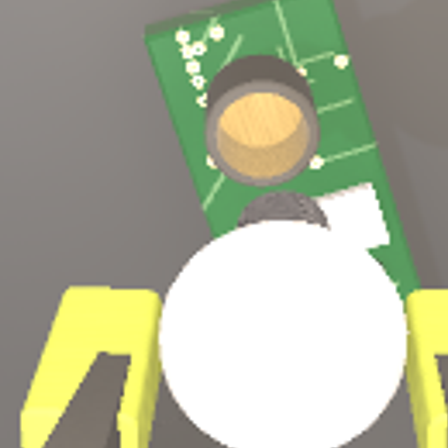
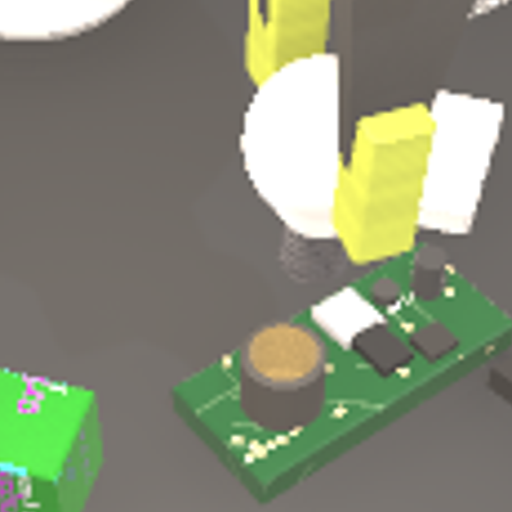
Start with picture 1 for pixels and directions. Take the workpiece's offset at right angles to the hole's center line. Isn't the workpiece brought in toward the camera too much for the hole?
No

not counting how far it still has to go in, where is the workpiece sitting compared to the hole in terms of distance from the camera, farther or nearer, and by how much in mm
farther, 5.5 mm

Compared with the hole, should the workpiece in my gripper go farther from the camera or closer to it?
It should go closer to the camera.

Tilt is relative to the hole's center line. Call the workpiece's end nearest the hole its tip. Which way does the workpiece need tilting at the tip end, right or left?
Left

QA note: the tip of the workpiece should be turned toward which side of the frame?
Left

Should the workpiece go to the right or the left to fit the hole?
It should go to the left.

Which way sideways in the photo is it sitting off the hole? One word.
right

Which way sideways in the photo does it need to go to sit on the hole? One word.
left
